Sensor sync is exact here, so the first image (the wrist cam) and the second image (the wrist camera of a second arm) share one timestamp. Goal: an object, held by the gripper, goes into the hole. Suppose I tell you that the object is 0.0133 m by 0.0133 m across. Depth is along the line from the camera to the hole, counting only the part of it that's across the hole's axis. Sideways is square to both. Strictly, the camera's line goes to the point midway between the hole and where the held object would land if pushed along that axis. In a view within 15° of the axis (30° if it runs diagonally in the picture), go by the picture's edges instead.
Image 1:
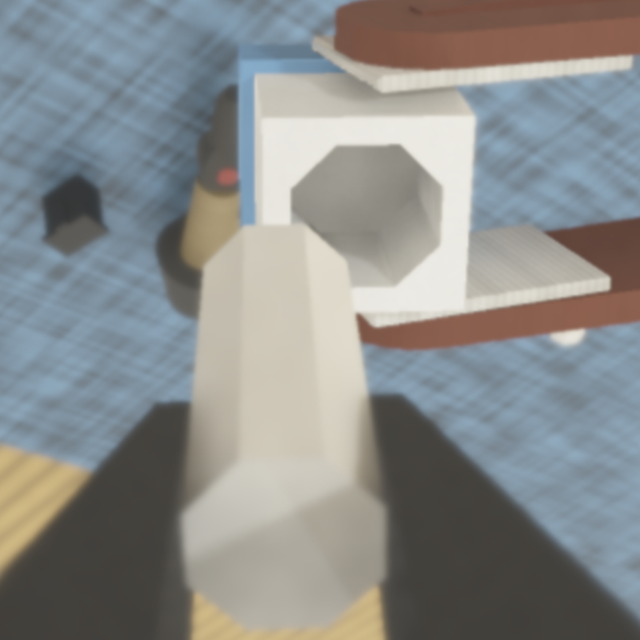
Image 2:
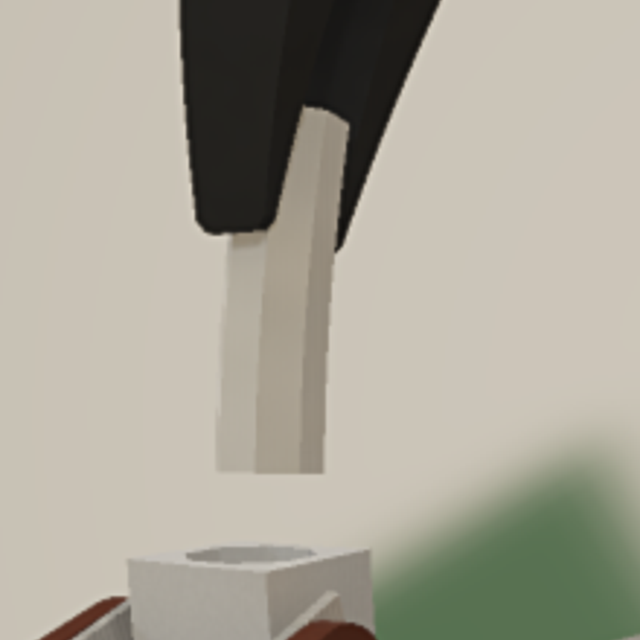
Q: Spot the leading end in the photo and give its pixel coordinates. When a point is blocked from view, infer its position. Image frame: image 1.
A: (276, 290)

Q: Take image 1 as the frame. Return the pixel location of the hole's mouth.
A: (366, 217)

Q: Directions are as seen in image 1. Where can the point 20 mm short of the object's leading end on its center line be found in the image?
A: (279, 388)

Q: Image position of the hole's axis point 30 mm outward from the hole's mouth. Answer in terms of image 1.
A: (410, 348)

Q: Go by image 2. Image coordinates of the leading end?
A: (268, 473)

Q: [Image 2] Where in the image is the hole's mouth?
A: (250, 554)

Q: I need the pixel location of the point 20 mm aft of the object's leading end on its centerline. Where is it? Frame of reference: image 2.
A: (275, 304)

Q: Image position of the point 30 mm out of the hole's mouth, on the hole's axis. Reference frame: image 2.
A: (251, 278)

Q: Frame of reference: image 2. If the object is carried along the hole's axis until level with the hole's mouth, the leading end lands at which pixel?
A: (271, 543)

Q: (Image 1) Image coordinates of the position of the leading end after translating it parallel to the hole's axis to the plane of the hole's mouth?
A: (271, 257)

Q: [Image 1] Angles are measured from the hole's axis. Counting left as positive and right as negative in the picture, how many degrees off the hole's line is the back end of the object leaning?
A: 2°

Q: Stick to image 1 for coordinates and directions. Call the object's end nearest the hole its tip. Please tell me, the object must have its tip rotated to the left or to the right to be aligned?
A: To the left.

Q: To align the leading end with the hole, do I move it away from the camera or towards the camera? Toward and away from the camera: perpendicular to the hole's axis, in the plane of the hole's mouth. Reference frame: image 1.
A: Towards
